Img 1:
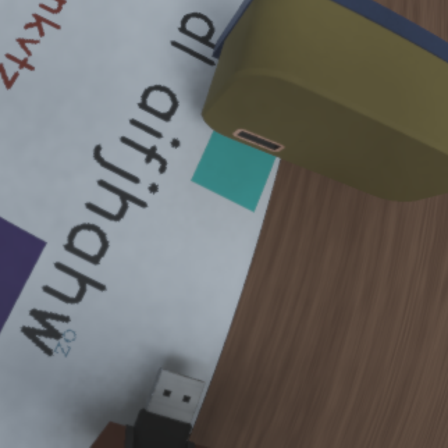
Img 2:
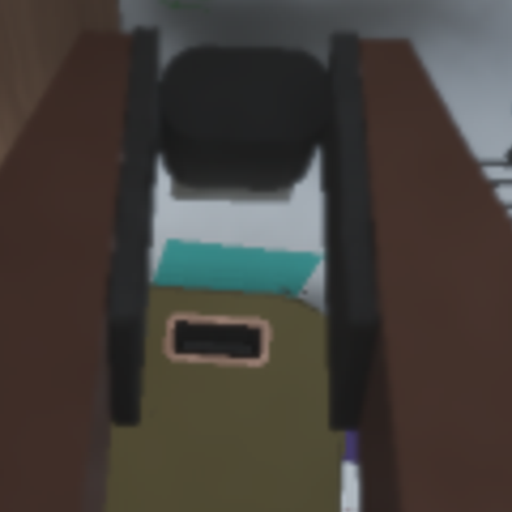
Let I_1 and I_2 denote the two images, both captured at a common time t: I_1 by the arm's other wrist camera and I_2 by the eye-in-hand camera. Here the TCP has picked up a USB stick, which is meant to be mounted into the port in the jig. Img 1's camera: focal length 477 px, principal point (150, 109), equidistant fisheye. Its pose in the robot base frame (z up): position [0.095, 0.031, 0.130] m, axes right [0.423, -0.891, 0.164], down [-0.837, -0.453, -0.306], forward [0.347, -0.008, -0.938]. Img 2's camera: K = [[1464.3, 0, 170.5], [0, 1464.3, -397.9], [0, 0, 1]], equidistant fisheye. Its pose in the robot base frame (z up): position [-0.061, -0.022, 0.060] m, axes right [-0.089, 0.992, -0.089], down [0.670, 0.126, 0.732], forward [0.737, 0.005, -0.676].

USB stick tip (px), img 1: (182, 374)
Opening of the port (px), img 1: (258, 140)
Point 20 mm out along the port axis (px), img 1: (239, 207)
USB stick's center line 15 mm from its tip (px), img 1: (162, 426)
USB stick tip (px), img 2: (230, 180)
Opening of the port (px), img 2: (217, 339)
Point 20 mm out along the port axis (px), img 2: (220, 303)
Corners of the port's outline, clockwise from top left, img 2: (174, 320), (263, 326), (260, 359), (171, 353)
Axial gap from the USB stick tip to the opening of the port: 67 mm
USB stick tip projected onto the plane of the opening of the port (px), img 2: (217, 339)
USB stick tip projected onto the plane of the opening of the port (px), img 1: (258, 140)

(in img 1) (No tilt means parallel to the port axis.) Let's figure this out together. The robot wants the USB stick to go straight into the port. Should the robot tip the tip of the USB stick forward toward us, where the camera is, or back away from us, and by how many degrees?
Forward toward us, 6.1 degrees.

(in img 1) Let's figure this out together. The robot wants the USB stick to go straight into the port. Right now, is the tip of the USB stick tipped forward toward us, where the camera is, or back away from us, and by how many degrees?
Back away from us, 6.1 degrees.

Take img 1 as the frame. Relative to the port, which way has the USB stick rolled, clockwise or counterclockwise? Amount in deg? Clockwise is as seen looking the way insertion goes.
2.6 degrees counterclockwise

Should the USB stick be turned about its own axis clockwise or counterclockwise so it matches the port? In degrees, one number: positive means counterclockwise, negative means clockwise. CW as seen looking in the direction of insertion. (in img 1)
-2.6
